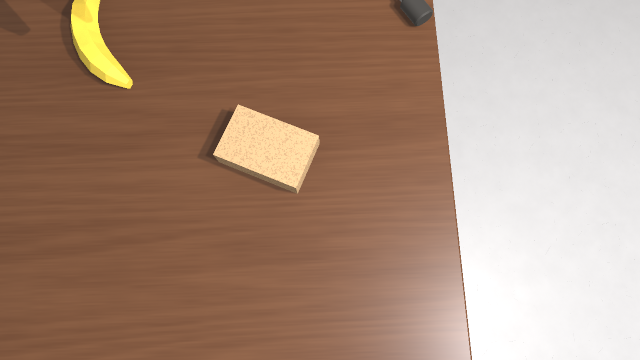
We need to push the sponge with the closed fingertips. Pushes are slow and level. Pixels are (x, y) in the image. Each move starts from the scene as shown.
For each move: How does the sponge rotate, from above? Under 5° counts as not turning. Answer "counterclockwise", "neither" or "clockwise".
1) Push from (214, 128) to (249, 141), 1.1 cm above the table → neither
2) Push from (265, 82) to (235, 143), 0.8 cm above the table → counterclockwise
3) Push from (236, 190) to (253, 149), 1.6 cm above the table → clockwise
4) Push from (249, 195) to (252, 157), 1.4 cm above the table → clockwise
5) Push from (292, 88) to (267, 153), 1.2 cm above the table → neither
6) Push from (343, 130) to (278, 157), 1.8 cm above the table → clockwise
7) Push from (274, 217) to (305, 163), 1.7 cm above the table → counterclockwise
